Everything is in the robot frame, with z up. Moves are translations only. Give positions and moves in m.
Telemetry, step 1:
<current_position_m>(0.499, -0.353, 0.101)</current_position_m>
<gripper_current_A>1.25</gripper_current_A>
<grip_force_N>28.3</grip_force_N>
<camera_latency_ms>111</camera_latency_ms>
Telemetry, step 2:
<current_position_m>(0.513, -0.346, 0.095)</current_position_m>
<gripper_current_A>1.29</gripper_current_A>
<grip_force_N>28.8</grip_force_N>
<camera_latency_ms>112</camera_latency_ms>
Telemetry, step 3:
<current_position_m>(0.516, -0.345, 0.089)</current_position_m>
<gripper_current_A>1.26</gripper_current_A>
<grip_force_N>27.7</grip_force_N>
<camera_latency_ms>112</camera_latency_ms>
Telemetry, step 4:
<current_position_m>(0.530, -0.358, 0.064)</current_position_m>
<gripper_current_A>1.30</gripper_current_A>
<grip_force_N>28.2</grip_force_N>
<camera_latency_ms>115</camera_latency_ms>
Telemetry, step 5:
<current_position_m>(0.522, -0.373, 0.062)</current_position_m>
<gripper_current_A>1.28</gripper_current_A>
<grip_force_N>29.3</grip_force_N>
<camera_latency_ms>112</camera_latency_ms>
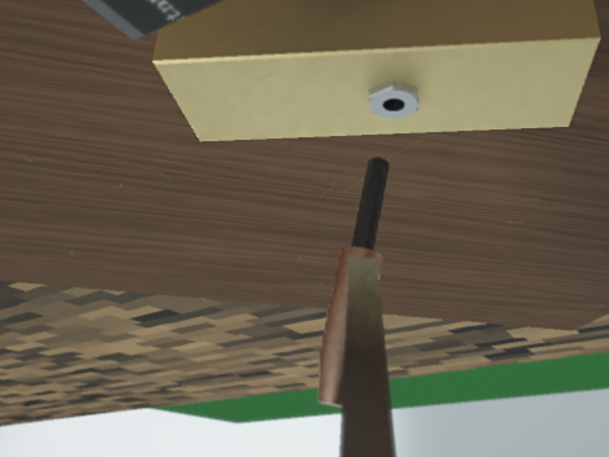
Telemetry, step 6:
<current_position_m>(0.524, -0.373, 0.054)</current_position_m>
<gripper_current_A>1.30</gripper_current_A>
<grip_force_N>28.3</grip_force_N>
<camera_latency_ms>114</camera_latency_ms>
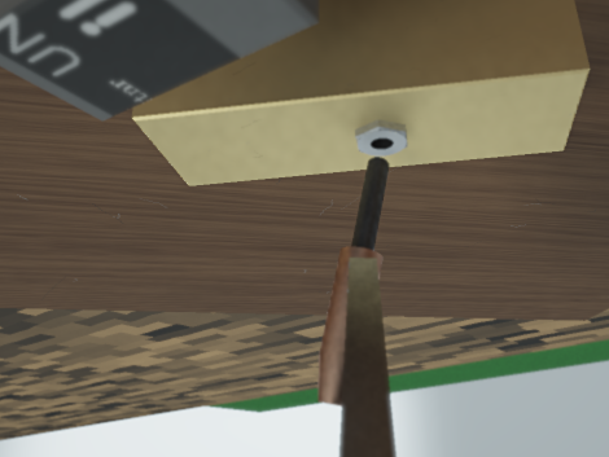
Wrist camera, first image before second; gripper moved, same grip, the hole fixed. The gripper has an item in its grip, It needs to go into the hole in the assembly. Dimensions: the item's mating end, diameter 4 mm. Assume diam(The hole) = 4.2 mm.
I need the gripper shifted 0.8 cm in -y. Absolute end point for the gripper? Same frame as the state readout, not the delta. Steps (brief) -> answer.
Now at (0.524, -0.373, 0.054)
Move by (0.000, -0.008, 0.000)
x: 0.524 + 0.000 = 0.524
y: -0.373 - 0.008 = -0.381
z: 0.054 + 0.000 = 0.054
So: (0.524, -0.381, 0.054)
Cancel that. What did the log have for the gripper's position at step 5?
(0.522, -0.373, 0.062)
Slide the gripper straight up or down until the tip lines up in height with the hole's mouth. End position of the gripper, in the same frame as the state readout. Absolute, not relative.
(0.524, -0.373, 0.052)
